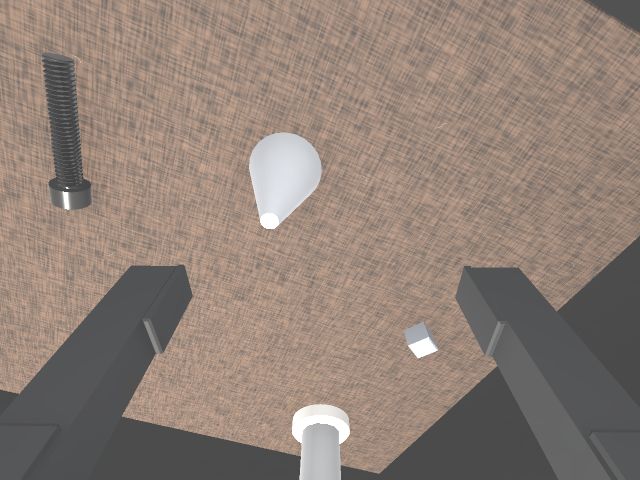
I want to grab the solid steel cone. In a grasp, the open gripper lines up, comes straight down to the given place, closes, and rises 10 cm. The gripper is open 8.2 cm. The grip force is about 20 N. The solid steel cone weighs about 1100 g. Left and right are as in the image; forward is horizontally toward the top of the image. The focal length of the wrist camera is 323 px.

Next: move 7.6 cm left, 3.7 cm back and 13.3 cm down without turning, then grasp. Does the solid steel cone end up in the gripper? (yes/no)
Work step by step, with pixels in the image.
Open fingertips: [160, 204] and [274, 204]
Their height above the table: 8.0 cm
Way in: a finger hits the solid steel cone at [272, 213].
Answer: no

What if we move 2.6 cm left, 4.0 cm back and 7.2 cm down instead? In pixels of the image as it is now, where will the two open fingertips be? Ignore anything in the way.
[204, 254] and [351, 255]

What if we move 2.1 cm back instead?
[202, 329] and [444, 331]

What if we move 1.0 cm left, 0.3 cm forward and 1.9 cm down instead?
[180, 240] and [413, 241]

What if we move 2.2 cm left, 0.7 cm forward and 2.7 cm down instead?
[153, 217] and [377, 218]

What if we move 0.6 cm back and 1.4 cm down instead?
[207, 268] and [440, 269]

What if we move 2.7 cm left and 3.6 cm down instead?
[153, 224] and [358, 224]

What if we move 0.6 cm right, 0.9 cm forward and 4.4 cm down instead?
[237, 195] and [438, 195]

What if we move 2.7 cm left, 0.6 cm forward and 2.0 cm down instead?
[128, 229] and [363, 230]
